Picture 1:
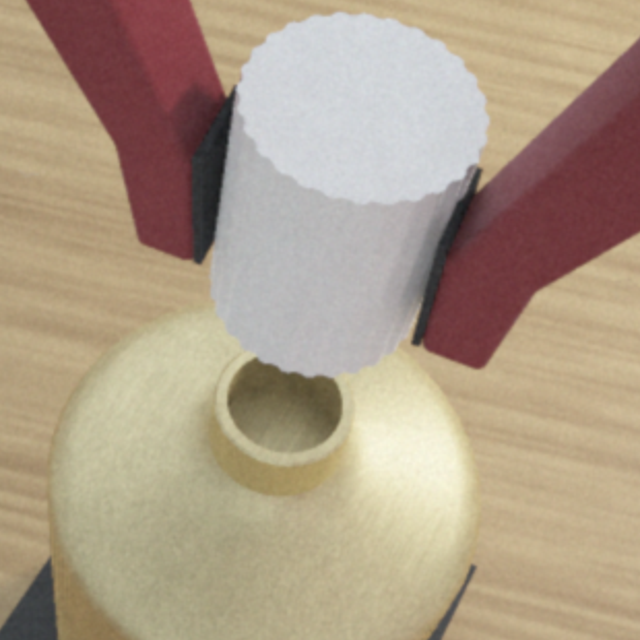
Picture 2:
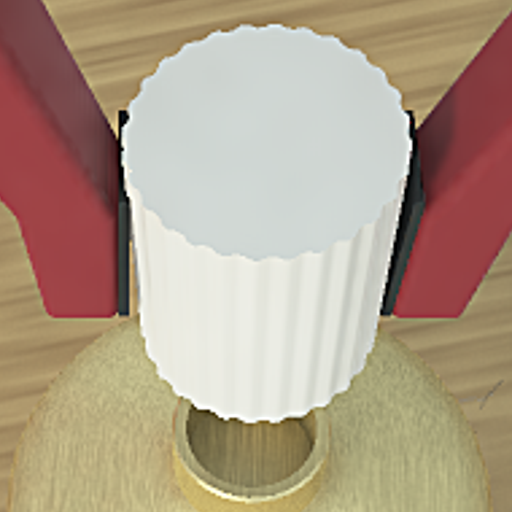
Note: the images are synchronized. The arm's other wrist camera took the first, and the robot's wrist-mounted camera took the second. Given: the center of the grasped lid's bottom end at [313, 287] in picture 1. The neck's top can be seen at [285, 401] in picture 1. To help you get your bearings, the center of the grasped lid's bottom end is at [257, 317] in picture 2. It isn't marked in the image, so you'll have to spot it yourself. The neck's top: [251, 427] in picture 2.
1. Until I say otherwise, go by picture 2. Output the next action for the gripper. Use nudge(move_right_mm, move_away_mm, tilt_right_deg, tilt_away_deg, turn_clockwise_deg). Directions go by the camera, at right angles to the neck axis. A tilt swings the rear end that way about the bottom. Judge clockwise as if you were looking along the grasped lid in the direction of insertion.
nudge(0.0, -0.1, 0, 0, 0)
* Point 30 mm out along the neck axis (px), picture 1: [318, 272]
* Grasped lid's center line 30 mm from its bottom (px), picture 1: [361, 111]
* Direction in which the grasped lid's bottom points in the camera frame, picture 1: [-0.08, 0.49, 0.87]
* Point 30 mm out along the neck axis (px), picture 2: [258, 304]
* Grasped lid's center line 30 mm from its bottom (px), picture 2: [265, 144]
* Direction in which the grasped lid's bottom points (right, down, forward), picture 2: [0.07, 0.42, 0.90]
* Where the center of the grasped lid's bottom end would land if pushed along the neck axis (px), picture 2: [251, 426]
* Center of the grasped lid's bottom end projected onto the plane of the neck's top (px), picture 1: [284, 402]
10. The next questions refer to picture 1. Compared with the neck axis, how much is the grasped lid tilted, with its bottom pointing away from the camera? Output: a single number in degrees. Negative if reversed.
0
